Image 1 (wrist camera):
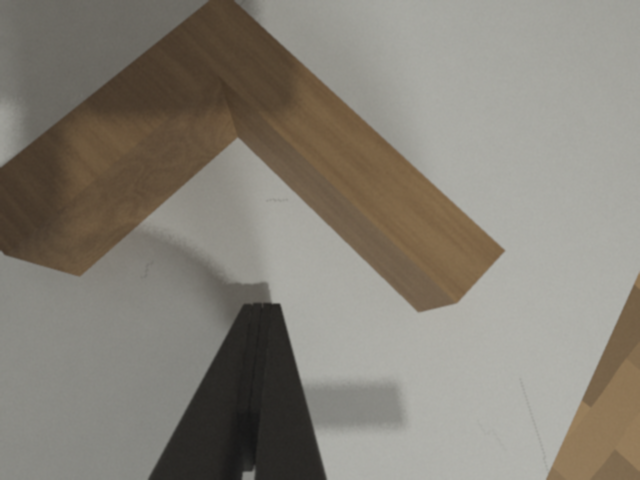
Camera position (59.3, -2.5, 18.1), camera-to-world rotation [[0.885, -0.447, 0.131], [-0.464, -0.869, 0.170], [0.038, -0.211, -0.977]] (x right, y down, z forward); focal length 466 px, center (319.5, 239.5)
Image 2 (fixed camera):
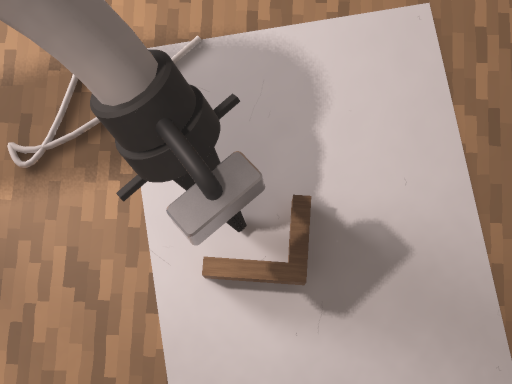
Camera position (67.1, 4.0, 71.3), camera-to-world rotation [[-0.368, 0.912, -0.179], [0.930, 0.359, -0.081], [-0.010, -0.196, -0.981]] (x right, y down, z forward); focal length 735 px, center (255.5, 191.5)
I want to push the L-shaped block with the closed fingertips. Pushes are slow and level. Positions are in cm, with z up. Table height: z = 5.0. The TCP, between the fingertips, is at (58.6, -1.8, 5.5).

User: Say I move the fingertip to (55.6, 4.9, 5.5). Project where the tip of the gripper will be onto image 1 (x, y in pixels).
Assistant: (61, 164)

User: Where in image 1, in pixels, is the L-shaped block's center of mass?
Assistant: (246, 163)

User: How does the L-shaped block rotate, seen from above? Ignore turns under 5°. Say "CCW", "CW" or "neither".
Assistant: CW

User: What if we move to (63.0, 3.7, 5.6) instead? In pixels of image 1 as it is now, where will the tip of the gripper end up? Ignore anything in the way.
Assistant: (314, 89)

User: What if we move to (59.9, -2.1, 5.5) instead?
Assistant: (314, 318)
